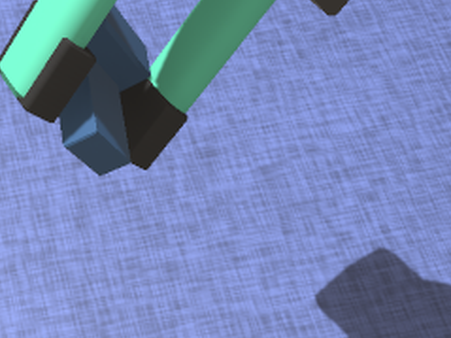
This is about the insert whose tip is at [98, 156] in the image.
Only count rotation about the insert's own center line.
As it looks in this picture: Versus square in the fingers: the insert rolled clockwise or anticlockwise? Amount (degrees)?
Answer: Clockwise, 13 deg
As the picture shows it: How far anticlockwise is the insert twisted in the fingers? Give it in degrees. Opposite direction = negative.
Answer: -13
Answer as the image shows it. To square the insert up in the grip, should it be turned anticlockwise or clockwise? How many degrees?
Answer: Anticlockwise, 13 deg
